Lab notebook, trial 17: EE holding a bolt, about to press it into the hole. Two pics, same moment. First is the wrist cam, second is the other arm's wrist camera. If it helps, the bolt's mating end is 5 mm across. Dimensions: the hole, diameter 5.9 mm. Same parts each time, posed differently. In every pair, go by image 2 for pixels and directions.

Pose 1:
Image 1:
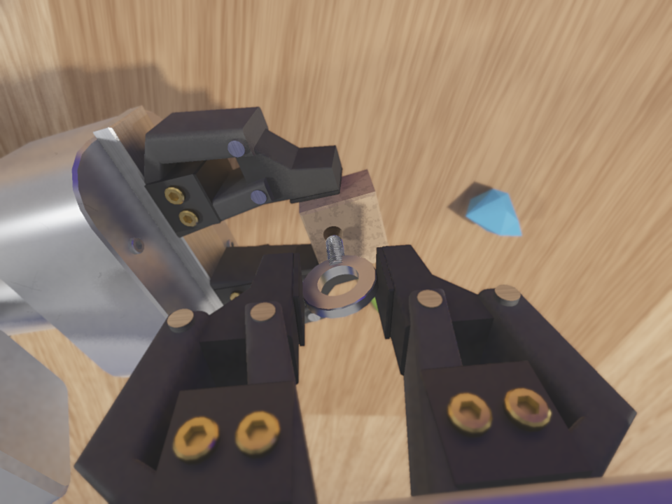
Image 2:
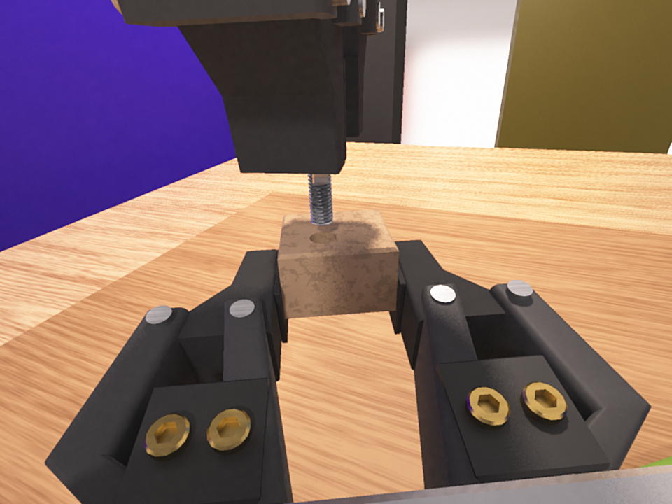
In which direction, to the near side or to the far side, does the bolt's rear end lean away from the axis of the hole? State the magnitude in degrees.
0°
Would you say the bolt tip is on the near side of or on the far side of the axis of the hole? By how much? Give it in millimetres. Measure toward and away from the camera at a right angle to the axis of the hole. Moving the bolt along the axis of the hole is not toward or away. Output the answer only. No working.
0.0 mm
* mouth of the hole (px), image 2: (323, 237)
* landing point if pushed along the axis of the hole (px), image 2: (323, 237)
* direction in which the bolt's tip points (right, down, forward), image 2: [0.03, 0.88, 0.48]

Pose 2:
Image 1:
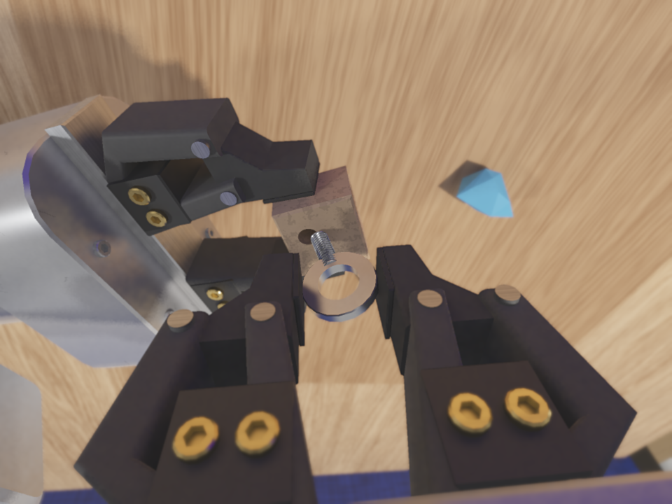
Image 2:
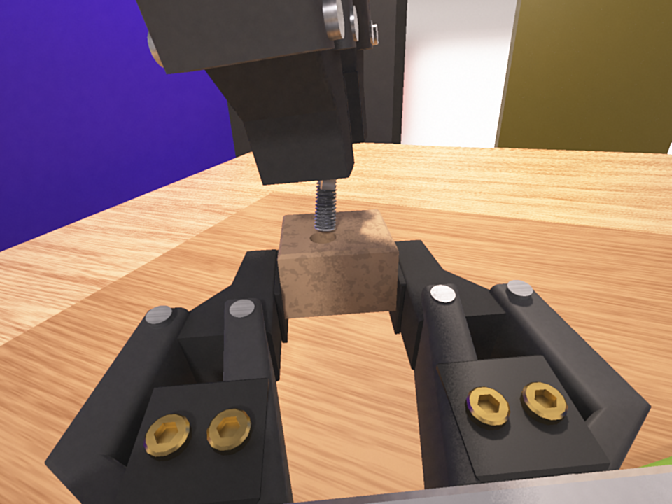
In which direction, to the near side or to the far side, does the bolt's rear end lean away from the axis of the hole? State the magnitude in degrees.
far side, 13°
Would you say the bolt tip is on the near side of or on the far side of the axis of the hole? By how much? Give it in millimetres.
far side, 2.9 mm
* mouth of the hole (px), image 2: (323, 237)
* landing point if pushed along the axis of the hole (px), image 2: (325, 231)
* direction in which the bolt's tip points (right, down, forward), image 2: [-0.05, 0.96, 0.27]
